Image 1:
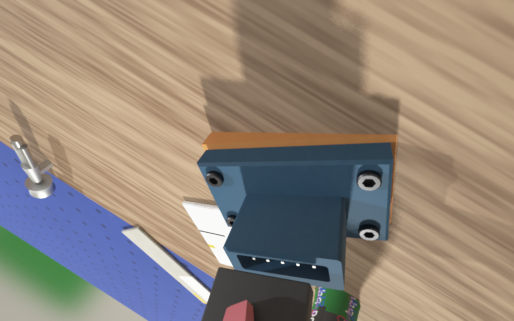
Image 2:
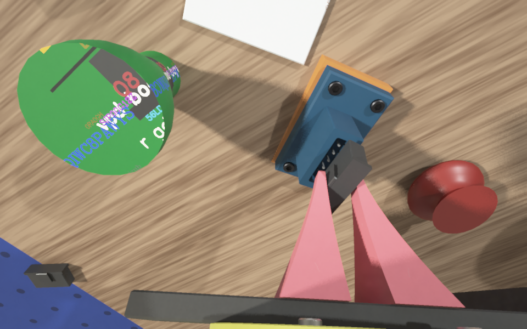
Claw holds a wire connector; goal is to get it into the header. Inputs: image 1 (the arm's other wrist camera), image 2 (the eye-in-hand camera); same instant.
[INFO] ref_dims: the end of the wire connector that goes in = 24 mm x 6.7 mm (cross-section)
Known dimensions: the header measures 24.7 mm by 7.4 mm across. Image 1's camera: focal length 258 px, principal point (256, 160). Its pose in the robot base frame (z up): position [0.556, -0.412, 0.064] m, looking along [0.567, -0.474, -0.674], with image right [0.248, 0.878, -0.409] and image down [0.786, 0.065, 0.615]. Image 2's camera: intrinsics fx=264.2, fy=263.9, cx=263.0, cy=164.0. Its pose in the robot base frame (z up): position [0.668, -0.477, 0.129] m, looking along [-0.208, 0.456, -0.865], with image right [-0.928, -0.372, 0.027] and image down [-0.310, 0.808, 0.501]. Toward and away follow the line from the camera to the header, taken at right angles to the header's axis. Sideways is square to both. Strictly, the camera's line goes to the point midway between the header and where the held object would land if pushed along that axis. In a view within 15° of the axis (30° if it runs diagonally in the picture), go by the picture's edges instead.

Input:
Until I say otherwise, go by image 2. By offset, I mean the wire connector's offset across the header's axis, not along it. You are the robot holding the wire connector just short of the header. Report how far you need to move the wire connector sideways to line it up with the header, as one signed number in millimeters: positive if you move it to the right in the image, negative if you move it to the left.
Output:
-3.5 mm
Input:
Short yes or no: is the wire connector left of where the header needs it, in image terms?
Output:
No
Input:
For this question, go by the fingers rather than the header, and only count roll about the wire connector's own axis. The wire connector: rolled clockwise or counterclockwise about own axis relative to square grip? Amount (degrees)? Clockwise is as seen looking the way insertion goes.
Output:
Clockwise, 20.1 degrees
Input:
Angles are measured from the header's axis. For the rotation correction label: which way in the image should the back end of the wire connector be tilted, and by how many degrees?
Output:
Right, 7.9°
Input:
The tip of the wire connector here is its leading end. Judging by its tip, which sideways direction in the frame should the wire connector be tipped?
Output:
Left
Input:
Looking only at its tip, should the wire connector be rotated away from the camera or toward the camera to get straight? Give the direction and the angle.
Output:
Toward the camera, 8.4°
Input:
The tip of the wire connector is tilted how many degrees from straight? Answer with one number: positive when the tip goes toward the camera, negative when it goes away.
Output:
-8.4°
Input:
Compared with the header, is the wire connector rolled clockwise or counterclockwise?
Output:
Clockwise
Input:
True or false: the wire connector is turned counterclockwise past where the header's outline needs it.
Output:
False
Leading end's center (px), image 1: (264, 278)
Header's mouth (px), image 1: (281, 267)
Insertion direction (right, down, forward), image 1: [0.29, -0.62, 0.73]
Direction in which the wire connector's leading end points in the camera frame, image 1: [0.24, -0.76, 0.60]
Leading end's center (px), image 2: (339, 165)
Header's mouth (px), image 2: (329, 163)
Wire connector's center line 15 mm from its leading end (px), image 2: (340, 187)
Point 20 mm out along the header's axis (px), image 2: (338, 196)
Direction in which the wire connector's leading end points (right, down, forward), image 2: [0.20, -0.53, 0.83]
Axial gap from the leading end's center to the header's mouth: 4.5 mm
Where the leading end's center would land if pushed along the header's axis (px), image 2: (336, 159)
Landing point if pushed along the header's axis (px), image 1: (268, 262)
